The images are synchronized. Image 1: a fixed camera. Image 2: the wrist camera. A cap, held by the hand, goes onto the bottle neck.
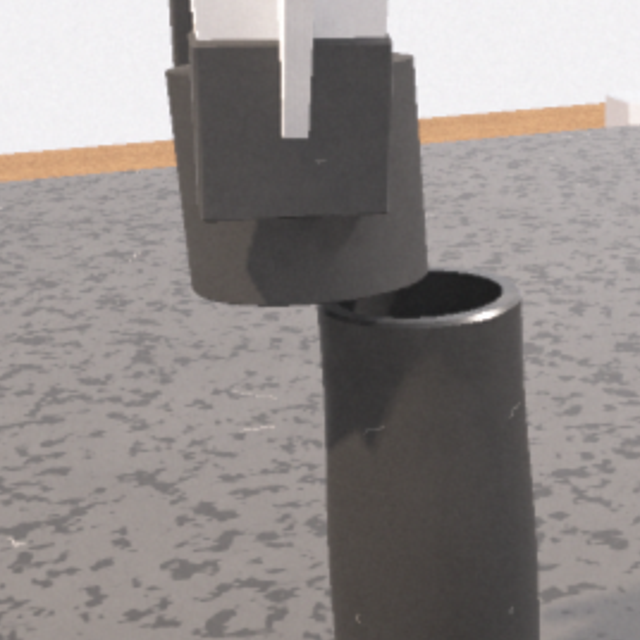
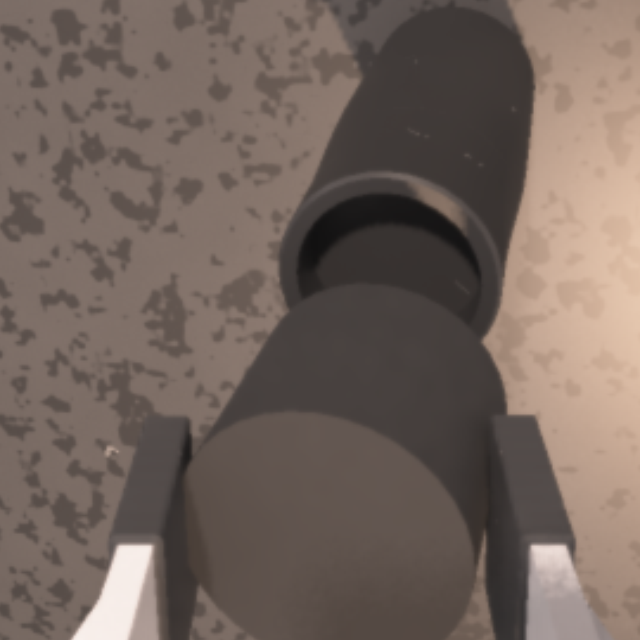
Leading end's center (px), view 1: (311,278)
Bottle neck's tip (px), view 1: (419,293)
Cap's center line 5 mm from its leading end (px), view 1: (307,244)
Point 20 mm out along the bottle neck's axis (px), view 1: (411,157)
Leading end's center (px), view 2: (380,396)
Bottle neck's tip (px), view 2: (387,279)
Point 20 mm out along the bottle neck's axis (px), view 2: (361,357)
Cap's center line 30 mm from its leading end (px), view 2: (320,545)
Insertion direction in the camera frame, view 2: [0.21, -0.32, 0.92]
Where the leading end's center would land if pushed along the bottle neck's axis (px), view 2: (384,381)
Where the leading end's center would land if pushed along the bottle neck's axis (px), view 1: (313,303)
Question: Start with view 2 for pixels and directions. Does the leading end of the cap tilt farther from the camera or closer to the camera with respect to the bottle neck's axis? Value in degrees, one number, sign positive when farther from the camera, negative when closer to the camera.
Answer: -1
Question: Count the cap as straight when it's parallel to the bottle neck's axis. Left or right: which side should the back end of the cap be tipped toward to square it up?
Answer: Right
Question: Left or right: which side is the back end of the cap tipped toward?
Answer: Left
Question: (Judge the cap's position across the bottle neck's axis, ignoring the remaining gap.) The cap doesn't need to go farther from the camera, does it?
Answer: No, it doesn't.
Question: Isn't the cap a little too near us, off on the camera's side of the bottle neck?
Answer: No
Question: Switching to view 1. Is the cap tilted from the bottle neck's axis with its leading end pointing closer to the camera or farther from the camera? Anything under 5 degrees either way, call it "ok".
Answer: ok
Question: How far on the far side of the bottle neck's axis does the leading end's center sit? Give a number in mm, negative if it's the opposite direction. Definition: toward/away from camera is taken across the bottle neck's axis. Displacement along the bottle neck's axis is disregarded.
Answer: -2.0
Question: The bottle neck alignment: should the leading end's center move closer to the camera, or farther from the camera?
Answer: Farther
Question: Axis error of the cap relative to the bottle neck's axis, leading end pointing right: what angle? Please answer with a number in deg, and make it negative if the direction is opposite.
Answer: 1
